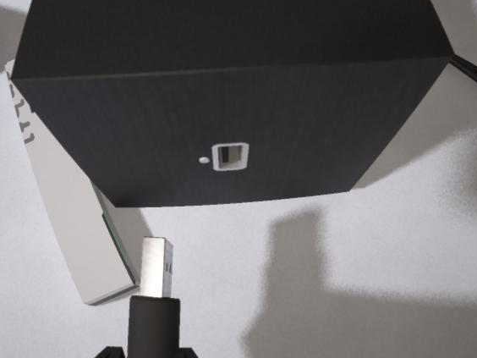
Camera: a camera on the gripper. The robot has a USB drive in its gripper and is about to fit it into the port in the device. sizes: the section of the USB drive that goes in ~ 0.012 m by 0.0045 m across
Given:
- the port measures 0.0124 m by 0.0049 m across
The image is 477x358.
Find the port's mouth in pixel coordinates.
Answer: [230, 157]

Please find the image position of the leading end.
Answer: [159, 240]

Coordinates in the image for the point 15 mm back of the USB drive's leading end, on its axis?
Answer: [155, 311]

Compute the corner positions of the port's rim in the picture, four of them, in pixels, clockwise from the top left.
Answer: [217, 146], [243, 144], [241, 167], [218, 168]

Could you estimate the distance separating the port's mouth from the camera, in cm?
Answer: 8.6 cm

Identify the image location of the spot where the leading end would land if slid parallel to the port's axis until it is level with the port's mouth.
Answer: [158, 173]

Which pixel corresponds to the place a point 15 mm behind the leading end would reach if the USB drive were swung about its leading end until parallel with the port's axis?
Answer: [161, 311]

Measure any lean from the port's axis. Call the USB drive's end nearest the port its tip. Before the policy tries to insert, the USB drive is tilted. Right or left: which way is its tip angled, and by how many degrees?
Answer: Right, 5 degrees

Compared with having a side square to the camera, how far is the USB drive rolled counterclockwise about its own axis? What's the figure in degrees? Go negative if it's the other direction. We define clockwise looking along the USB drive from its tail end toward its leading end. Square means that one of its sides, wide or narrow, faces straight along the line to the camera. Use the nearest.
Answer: 9

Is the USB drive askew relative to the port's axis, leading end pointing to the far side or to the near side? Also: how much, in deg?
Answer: Near side, 4 degrees

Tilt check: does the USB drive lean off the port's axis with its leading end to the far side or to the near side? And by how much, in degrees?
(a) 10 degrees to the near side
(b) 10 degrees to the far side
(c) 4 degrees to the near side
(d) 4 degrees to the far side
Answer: c

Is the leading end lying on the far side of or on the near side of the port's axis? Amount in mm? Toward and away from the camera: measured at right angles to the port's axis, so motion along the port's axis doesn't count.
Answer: Far side, 7.9 mm

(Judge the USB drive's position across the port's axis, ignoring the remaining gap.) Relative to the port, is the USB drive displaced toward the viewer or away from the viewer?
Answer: Away from the viewer
